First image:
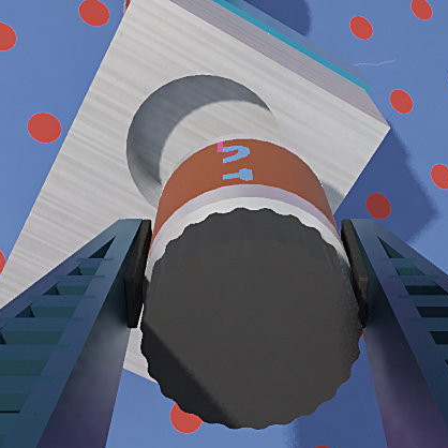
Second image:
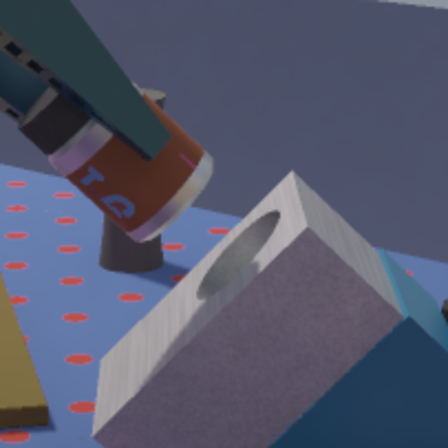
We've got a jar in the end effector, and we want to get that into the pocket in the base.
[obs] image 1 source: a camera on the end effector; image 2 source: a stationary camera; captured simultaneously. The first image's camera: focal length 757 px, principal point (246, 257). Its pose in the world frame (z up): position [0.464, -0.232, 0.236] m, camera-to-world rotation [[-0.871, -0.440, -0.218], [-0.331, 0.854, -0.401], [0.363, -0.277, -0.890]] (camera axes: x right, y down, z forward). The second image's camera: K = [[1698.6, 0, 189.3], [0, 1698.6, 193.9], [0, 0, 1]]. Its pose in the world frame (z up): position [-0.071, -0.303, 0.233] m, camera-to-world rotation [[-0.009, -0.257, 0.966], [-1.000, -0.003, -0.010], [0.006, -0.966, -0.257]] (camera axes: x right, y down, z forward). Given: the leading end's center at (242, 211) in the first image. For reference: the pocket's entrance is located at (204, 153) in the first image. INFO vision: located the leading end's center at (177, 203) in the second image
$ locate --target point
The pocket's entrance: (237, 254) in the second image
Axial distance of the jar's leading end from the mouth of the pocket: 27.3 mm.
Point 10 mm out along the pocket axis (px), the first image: (203, 167)
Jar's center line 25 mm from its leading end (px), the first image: (246, 262)
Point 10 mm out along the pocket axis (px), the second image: (215, 233)
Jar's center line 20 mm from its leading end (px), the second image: (130, 159)
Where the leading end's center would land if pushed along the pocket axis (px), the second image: (240, 262)
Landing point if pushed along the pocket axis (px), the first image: (241, 169)
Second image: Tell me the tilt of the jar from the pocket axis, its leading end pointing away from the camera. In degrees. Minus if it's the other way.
1
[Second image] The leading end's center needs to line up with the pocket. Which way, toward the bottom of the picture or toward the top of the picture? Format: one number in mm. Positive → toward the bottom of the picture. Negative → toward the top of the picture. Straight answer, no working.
-1.1
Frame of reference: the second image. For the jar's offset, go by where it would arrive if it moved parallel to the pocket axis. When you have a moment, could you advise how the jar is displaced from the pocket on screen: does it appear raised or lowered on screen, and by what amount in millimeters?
Lowered, 1.1 mm
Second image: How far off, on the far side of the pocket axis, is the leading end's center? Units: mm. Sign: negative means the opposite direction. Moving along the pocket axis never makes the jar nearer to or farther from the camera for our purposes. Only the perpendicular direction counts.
-9.8
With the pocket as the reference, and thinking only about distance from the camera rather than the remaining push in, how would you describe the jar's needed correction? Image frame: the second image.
Further from the camera
